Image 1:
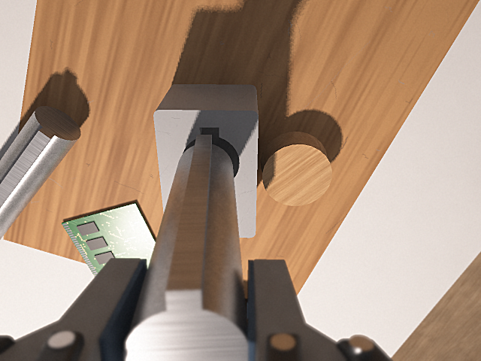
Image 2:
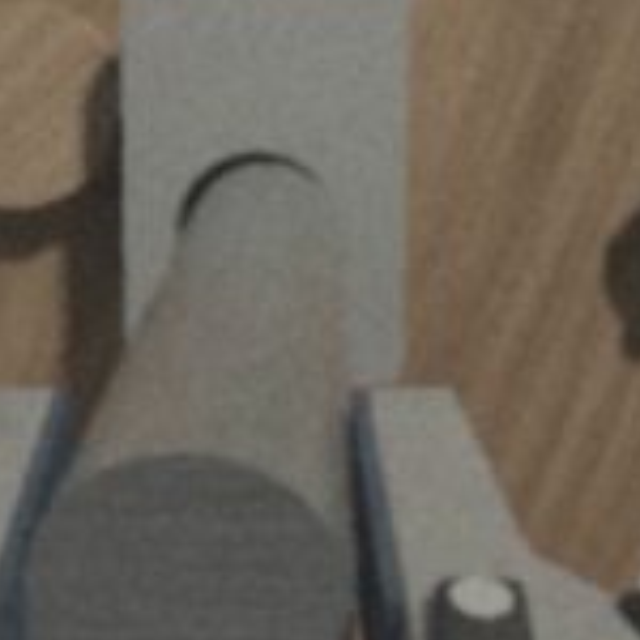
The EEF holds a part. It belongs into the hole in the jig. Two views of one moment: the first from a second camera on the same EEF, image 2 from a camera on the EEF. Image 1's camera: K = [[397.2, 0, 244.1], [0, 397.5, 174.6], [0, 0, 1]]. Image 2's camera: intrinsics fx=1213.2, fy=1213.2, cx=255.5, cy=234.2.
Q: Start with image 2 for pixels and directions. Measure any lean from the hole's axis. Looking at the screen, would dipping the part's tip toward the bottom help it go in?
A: Yes
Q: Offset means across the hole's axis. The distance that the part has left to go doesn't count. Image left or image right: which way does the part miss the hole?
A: Image right
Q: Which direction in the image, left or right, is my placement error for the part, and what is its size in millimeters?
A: Right, 1.9 mm
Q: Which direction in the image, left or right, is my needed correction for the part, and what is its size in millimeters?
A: Left, 1.9 mm
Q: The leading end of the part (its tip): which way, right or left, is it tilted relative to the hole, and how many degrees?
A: Right, 3.7°
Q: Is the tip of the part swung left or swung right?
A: It's swung right.
